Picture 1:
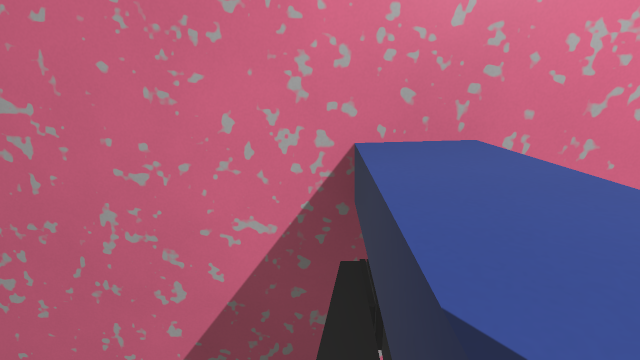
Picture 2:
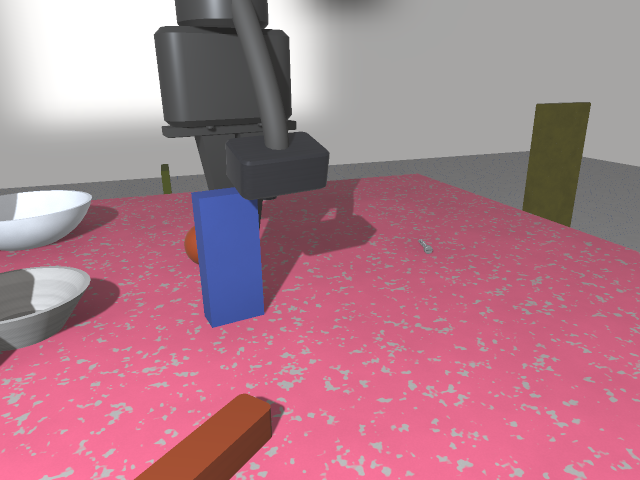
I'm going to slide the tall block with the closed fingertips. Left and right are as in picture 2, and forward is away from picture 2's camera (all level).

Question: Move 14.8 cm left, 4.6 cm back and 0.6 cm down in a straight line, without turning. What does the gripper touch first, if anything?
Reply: The bowl
